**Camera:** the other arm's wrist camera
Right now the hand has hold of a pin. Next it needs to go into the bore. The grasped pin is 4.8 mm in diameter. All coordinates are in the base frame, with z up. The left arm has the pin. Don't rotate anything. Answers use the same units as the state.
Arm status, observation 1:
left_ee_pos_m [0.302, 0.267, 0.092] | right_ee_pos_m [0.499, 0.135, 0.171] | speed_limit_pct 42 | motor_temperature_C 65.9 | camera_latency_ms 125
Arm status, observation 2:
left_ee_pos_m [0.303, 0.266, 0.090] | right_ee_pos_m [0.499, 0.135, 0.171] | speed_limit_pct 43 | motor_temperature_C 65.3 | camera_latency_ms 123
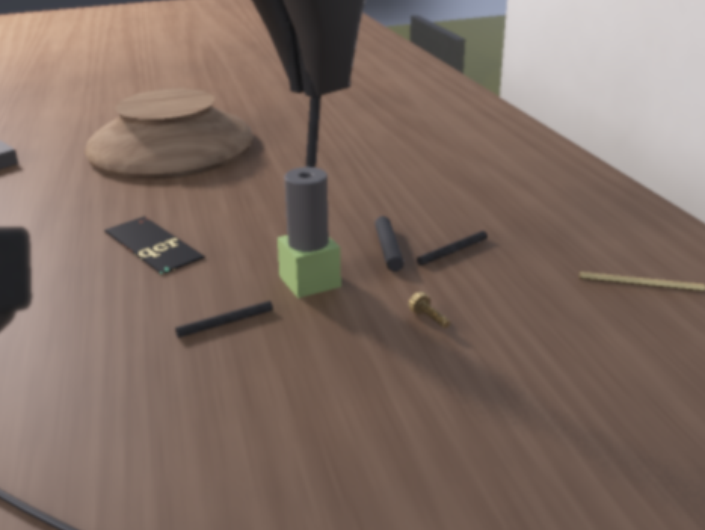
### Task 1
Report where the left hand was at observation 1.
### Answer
[0.302, 0.267, 0.092]
